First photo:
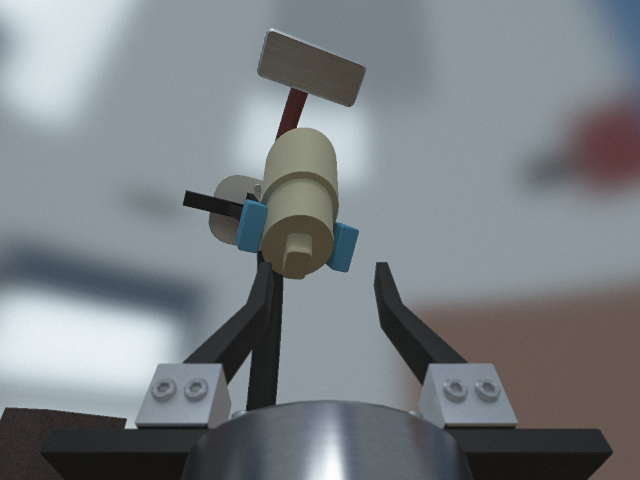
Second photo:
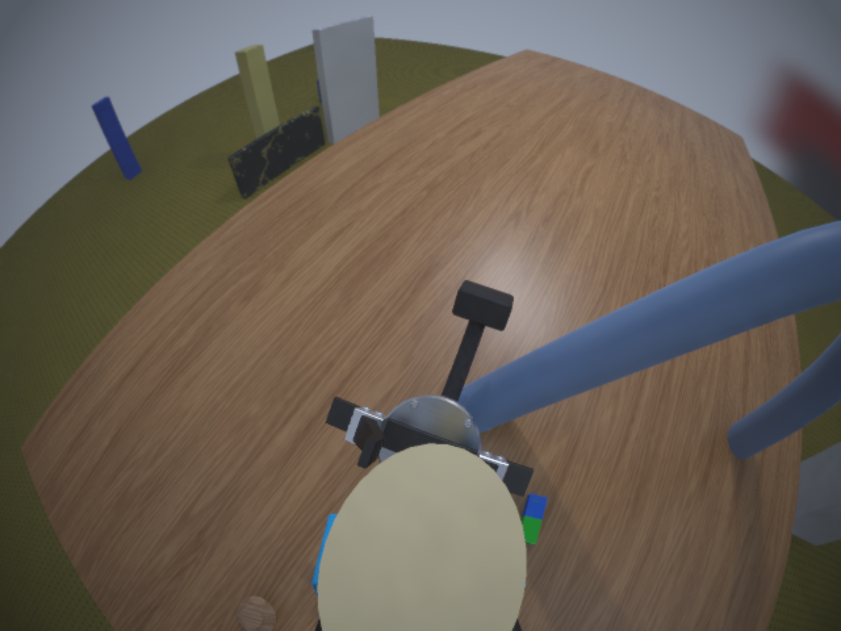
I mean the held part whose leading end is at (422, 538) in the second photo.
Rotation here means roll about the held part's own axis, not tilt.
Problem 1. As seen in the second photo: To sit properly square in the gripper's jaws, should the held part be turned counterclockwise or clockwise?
counterclockwise
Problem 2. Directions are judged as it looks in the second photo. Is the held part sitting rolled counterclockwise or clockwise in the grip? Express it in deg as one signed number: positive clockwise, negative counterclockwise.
10
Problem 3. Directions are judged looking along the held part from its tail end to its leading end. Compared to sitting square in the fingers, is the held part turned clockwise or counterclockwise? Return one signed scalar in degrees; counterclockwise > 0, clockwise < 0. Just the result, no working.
-10
